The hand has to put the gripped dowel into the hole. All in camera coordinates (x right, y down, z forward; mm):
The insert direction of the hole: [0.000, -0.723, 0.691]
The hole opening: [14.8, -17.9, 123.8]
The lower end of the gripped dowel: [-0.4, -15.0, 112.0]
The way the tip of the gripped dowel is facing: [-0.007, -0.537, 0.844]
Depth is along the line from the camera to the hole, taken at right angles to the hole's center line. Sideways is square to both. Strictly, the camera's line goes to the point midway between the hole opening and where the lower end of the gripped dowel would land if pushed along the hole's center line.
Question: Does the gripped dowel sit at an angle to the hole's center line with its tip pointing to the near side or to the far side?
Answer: Far side
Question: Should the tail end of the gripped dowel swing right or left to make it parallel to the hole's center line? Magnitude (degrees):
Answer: Left, 2 degrees
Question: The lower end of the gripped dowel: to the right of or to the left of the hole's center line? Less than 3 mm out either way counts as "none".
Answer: Left
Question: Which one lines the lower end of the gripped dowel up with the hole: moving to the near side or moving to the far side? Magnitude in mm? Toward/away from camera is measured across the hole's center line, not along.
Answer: Far side, 8 mm
